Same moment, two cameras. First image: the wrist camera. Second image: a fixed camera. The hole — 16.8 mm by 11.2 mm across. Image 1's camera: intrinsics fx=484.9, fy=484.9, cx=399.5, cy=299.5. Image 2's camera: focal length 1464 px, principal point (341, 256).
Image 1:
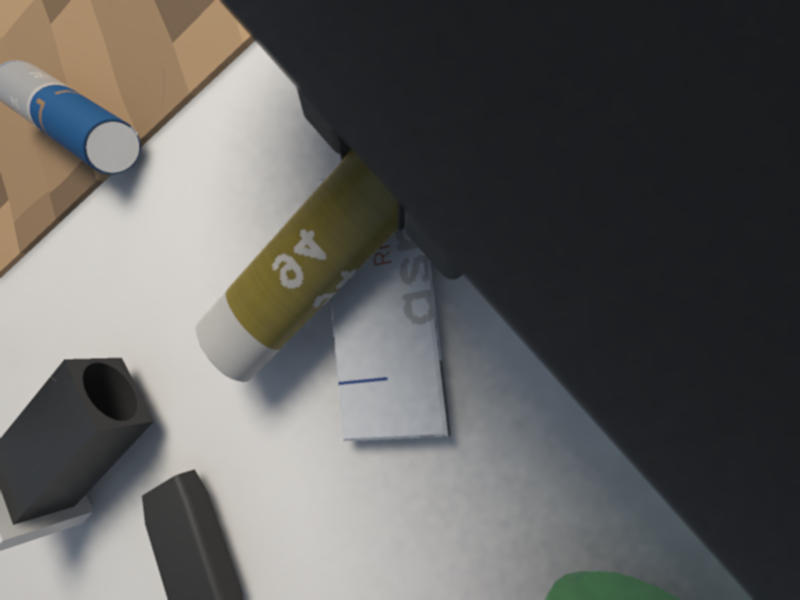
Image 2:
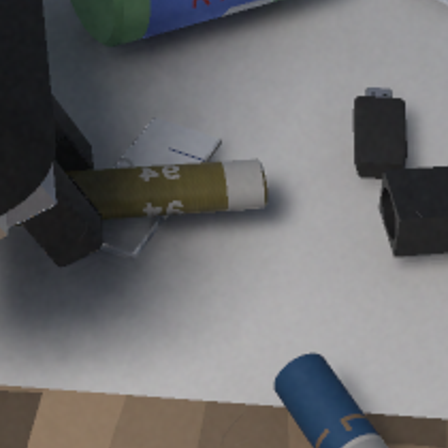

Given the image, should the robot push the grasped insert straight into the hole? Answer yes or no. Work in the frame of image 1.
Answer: No. Twist the grasped insert 4 degrees clockwise, as seen from its rear end. Shift the grasped insert 11.9 mm to the left and 9.0 mm away from the viewer. Then guide it straight in.
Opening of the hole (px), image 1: (110, 390)
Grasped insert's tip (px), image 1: (221, 352)
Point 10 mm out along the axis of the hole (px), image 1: (134, 363)
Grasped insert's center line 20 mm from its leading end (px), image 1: (284, 285)
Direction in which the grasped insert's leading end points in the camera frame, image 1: [-0.70, 0.67, 0.26]
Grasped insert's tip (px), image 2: (263, 183)
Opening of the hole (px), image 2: (388, 213)
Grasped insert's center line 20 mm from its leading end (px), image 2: (189, 188)
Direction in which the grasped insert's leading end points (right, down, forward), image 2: [0.98, -0.08, 0.20]
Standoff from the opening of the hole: 31.6 mm
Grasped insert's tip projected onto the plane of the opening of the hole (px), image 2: (377, 175)
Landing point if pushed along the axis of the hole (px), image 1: (134, 445)
